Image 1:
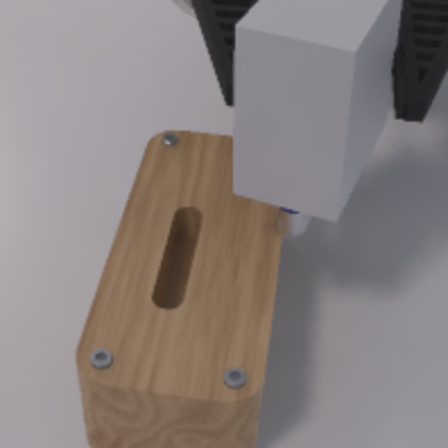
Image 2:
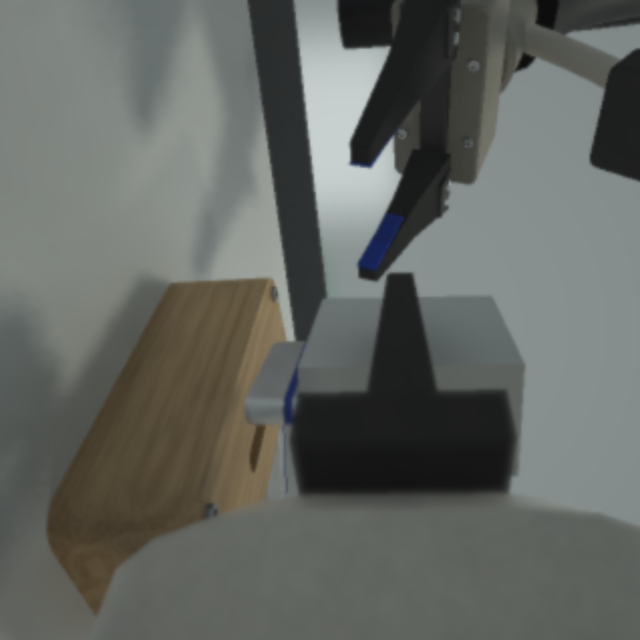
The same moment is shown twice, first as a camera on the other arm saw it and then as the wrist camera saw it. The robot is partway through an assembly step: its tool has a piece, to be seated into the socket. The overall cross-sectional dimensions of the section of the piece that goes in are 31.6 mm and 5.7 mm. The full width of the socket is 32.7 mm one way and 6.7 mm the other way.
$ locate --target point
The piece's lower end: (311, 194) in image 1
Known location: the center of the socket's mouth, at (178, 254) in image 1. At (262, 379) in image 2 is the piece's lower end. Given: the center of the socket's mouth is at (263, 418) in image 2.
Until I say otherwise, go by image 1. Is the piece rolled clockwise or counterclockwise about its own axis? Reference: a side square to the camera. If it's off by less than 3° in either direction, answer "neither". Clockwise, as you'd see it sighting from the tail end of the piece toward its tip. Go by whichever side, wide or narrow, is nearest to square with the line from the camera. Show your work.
Across its tip, its midline runs from (299, 191) to (322, 198)
Square to the camera, that would run from (299, 193) to (323, 196)
So it's rolled about 16° clockwise
=> clockwise
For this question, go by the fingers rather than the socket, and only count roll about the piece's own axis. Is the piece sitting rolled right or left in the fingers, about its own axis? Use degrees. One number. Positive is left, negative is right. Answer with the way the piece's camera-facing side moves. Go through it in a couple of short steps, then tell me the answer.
Across its tip, its midline runs from (299, 191) to (322, 198)
Square in the fingers, that would run from (299, 193) to (323, 195)
So it's rolled about 16° left
=> 16
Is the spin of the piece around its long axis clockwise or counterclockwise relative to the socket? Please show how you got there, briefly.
Across its tip, its midline runs from (299, 191) to (322, 198)
Matched to the socket, that would run from (299, 193) to (323, 195)
So it's rolled about 16° clockwise
=> clockwise
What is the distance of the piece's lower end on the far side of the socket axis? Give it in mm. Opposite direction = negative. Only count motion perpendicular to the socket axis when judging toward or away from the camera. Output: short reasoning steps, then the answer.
Image 1: tip at (311, 194), socket at (178, 254)
Image 2: tip at (262, 379), socket at (263, 418)
Let g be the gap along the axis, d the offset away from image 1's camera, and s the offset to the right in image 1
s ≈ 27.8 mm
In image 1 it looks 13.7 mm out along the axis: 0.72 g + 0.69 d - 0.07 s = 13.7
In image 2 it looks -0.1 mm out along the axis: 0.97 g - 0.17 d - 0.18 s = -0.1
Solving: g = 7.6 mm, d = 14.7 mm
=> 14.7
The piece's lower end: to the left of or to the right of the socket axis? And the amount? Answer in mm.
right, 27.8 mm
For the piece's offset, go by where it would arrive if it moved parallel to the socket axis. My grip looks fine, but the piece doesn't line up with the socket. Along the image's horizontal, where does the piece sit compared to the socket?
To the right of it.
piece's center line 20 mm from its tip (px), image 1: (317, 121)
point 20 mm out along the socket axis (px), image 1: (179, 183)
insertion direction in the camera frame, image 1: [-0.04, 0.79, 0.61]
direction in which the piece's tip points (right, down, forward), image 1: [-0.01, 0.79, 0.61]
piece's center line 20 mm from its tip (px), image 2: (360, 378)
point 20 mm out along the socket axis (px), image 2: (341, 414)
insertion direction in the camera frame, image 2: [-1.00, 0.05, 0.04]
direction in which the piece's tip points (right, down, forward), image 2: [-1.00, 0.02, 0.02]
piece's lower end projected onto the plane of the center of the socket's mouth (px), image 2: (224, 381)
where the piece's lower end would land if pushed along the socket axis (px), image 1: (307, 220)
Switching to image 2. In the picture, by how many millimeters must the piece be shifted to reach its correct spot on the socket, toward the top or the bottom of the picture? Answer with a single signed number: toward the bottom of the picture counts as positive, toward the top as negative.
+8.6 mm
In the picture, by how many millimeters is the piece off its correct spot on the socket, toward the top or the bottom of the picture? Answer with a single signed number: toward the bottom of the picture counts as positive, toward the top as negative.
-8.6 mm
